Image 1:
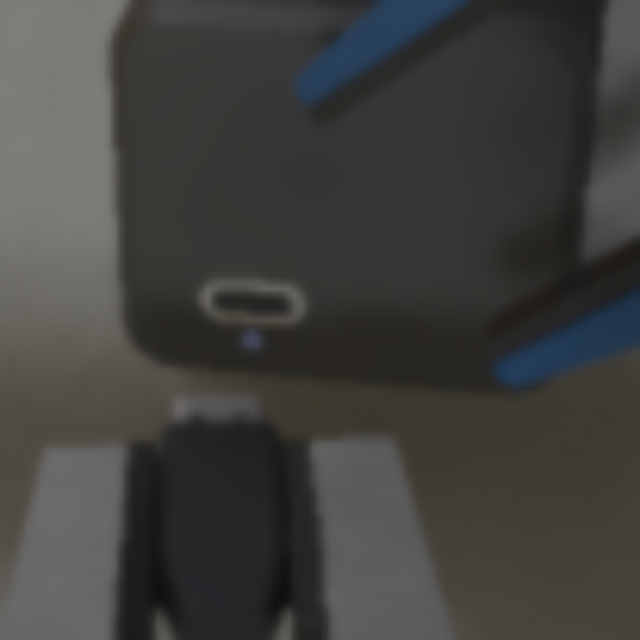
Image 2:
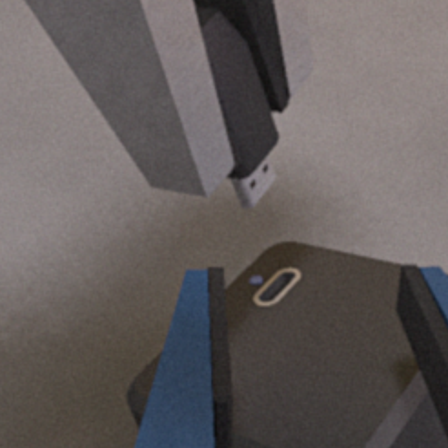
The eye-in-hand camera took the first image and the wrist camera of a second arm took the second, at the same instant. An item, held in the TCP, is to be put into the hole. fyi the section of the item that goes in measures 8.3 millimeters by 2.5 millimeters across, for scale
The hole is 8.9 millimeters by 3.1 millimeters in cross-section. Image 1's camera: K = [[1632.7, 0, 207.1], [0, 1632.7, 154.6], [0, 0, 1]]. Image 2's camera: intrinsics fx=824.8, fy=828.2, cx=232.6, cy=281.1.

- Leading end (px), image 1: (218, 405)
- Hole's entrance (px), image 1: (252, 302)
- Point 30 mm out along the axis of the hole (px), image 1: (204, 492)
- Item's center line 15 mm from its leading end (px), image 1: (221, 512)
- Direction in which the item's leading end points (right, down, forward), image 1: [-0.01, -0.47, 0.88]
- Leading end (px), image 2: (259, 192)
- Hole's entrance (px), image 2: (277, 286)
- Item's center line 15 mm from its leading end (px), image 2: (227, 111)
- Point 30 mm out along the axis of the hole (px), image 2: (238, 122)
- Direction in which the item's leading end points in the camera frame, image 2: [0.32, 0.69, 0.65]
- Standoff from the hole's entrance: 17.8 mm
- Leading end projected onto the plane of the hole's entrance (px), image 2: (280, 284)
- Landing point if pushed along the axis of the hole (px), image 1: (245, 300)
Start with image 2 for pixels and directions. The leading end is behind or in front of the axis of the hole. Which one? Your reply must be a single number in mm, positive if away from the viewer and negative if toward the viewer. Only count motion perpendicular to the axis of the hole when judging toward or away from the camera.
+0.4
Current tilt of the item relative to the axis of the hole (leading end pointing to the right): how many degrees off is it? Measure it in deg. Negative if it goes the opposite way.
+7
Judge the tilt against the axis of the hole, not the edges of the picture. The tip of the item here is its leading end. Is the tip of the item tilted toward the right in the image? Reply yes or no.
yes
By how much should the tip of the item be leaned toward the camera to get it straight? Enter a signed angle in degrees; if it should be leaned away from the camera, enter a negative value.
7°
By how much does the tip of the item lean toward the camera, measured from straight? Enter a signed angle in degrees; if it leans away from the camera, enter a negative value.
-7°
